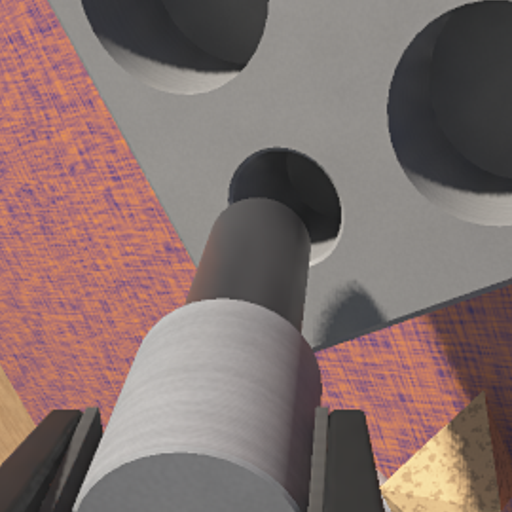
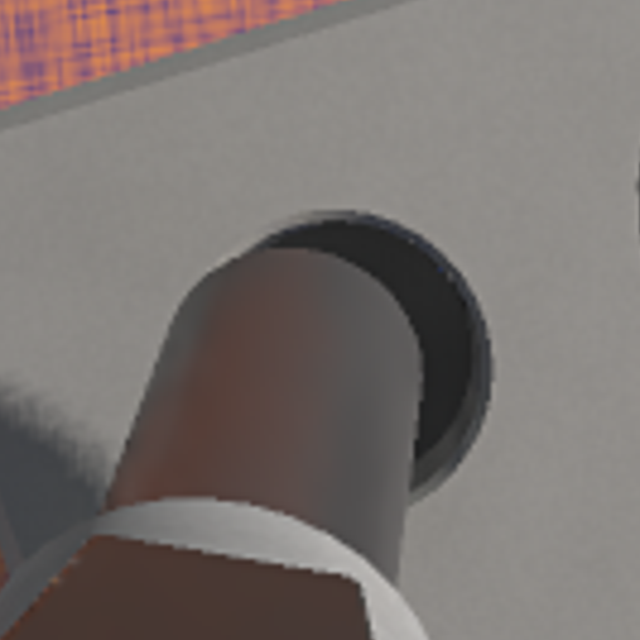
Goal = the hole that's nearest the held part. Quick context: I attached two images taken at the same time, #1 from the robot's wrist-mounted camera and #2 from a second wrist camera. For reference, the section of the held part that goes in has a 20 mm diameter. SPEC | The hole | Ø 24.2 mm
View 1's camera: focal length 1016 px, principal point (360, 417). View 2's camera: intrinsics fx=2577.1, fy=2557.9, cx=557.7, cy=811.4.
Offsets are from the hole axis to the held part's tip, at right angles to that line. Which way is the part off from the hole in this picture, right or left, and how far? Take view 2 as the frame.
Left, 3.0 mm
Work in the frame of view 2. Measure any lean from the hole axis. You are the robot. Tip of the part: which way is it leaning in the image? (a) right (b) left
a
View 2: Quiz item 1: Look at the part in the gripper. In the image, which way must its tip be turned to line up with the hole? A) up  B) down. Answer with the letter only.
B
